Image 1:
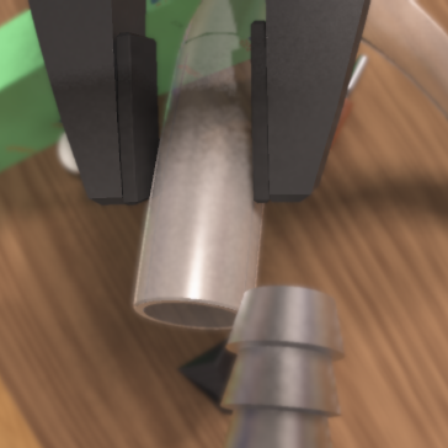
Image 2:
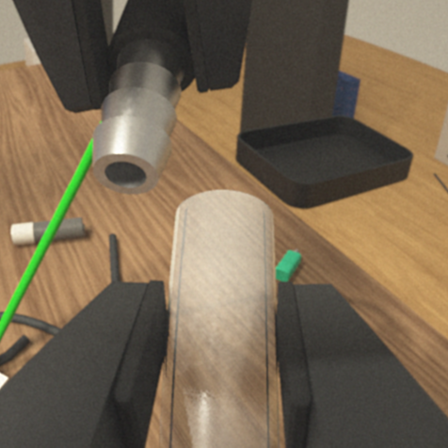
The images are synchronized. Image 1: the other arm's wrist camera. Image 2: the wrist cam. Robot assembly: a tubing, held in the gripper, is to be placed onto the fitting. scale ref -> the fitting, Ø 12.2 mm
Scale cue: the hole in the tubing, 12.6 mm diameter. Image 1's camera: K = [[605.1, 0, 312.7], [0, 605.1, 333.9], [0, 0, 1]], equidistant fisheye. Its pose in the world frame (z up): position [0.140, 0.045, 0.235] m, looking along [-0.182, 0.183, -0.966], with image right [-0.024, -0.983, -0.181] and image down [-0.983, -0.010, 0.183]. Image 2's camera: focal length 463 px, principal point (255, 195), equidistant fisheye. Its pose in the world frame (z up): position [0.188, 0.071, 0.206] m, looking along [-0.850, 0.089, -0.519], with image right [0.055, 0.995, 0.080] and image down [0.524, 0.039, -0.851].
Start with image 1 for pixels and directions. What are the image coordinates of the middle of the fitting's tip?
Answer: (289, 299)
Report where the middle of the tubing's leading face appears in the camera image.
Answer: (192, 316)
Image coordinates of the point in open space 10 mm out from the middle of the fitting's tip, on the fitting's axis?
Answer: (297, 211)
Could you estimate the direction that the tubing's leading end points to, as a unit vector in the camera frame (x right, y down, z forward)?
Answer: [-0.06, 0.98, -0.21]
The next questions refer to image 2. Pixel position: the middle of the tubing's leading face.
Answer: (224, 217)
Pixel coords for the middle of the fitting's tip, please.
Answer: (125, 174)
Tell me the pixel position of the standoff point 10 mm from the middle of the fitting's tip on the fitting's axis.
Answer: (113, 236)
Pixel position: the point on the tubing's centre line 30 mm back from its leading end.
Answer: (219, 413)
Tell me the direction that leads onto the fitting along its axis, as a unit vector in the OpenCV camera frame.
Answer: [0.00, -0.82, 0.58]
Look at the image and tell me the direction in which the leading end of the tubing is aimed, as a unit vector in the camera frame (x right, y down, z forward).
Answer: [-0.01, -0.82, 0.58]
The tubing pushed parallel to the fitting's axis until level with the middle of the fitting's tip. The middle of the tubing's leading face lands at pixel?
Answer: (224, 216)
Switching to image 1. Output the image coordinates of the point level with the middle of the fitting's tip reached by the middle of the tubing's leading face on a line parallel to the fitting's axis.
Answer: (192, 317)
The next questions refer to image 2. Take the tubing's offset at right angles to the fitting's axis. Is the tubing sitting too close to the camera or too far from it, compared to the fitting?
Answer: Too far
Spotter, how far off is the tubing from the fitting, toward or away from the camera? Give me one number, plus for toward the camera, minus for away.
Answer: -8 mm
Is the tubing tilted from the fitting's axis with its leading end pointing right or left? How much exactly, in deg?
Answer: Left, 0.6 deg
